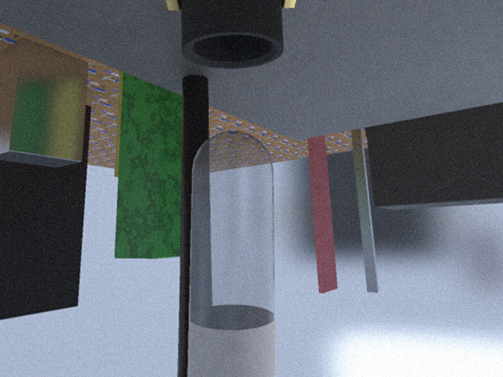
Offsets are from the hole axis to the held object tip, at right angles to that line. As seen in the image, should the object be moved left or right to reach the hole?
Right

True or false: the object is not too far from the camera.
True

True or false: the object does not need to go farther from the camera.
False

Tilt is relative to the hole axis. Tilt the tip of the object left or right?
Left

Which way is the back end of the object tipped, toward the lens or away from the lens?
Toward the lens

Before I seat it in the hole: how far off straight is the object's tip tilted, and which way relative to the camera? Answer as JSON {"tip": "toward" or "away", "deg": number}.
{"tip": "away", "deg": 2}
